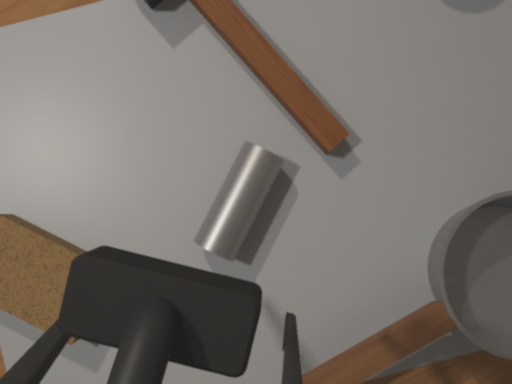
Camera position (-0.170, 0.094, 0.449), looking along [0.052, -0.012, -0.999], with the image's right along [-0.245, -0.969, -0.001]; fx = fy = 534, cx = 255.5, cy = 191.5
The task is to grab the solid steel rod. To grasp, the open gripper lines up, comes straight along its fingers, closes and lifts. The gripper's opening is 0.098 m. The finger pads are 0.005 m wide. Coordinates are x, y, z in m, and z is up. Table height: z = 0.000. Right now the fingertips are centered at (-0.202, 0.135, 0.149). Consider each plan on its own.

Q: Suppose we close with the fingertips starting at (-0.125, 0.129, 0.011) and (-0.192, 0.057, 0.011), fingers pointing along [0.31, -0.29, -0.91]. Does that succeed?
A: Yes

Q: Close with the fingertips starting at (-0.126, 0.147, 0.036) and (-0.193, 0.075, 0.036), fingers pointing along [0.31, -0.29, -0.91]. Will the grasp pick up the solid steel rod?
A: No

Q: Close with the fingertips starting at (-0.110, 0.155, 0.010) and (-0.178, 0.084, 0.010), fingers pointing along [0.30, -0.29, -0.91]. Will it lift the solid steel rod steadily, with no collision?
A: Yes

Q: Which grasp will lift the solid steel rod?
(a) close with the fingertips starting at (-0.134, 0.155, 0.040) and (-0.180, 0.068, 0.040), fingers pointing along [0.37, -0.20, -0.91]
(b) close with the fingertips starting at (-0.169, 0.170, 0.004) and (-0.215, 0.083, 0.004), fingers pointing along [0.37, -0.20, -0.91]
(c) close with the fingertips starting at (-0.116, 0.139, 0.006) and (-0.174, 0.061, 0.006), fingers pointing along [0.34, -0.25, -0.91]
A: (c)
